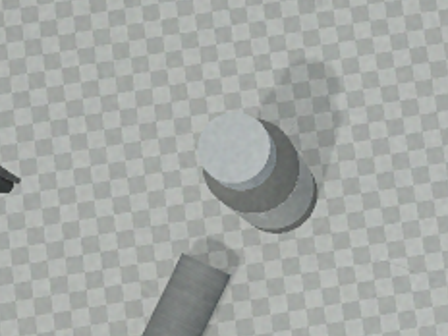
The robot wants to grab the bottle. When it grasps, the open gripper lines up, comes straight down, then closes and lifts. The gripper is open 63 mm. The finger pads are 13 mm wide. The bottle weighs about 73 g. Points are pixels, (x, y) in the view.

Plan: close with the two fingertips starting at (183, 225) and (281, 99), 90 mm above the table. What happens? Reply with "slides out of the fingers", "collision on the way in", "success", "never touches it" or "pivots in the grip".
success
